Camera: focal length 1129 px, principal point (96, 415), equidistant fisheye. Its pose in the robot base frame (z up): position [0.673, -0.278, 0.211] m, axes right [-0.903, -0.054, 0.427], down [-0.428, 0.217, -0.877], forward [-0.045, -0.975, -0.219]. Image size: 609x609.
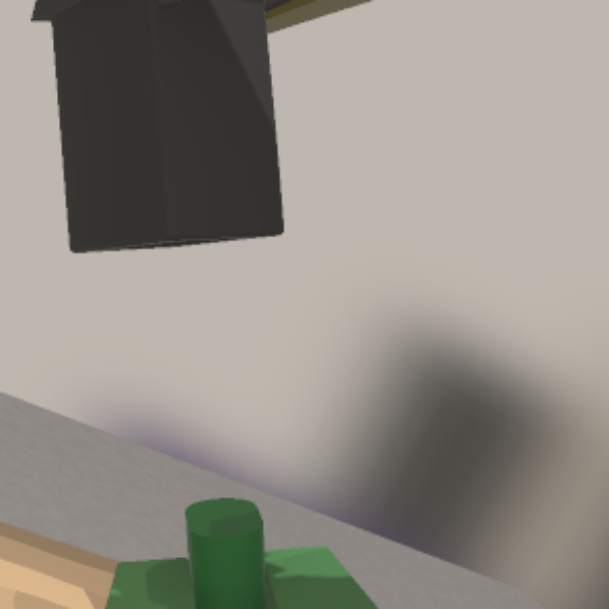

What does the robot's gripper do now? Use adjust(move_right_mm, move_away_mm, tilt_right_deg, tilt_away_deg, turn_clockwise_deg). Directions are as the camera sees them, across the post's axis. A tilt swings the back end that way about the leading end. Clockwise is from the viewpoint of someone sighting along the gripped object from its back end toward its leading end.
adjust(2.5, 4.2, 0, -6, 31)
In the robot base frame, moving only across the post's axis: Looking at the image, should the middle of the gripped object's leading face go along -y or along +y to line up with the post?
-y
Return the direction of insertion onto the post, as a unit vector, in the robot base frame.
[-0.50, 0.00, -0.87]
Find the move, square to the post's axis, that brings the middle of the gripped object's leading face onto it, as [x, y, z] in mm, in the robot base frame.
[-2.3, -4.2, 1.3]
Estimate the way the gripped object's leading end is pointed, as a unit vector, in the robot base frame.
[-0.50, 0.10, -0.86]
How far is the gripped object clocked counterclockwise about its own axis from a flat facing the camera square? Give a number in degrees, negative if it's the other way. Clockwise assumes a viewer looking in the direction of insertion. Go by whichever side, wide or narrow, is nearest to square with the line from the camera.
33.6
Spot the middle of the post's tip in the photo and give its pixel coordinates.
(223, 516)
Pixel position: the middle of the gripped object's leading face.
(173, 244)
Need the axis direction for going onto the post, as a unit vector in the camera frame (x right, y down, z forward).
[0.08, 0.97, 0.21]
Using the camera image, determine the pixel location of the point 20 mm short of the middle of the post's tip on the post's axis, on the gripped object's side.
(208, 277)
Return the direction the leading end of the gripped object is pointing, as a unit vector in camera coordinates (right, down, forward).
[0.08, 0.99, 0.12]
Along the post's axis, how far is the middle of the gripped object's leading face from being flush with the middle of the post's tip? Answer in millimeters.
23.2 mm
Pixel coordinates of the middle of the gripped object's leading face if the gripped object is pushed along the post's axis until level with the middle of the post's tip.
(193, 534)
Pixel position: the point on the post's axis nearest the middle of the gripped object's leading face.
(205, 238)
